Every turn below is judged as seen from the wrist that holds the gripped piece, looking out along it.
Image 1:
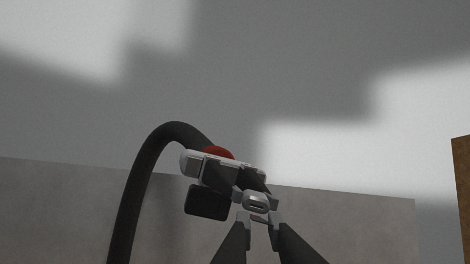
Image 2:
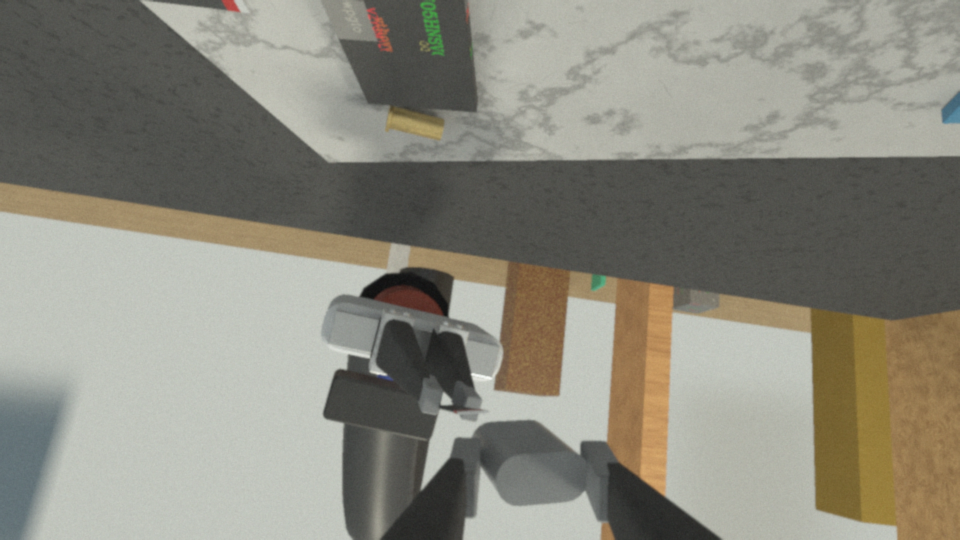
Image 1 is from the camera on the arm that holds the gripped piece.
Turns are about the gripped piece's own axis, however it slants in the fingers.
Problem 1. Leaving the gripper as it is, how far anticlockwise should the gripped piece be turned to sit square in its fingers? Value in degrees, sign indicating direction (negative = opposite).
13.6

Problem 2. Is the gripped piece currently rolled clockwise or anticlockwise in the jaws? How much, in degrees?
13.6° clockwise

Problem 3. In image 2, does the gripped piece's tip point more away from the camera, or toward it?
toward
